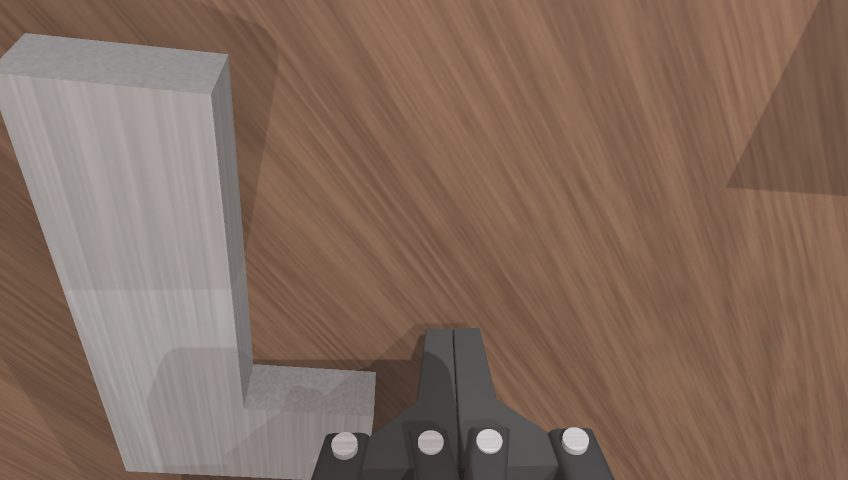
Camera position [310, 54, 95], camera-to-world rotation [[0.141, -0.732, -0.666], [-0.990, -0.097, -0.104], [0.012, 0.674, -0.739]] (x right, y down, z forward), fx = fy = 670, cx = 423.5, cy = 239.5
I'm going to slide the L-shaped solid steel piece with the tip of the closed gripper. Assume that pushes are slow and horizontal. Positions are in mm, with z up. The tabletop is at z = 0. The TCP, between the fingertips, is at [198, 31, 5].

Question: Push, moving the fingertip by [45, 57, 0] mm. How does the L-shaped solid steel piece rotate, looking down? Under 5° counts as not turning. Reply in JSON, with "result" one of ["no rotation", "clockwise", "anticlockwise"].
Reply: {"result": "anticlockwise"}
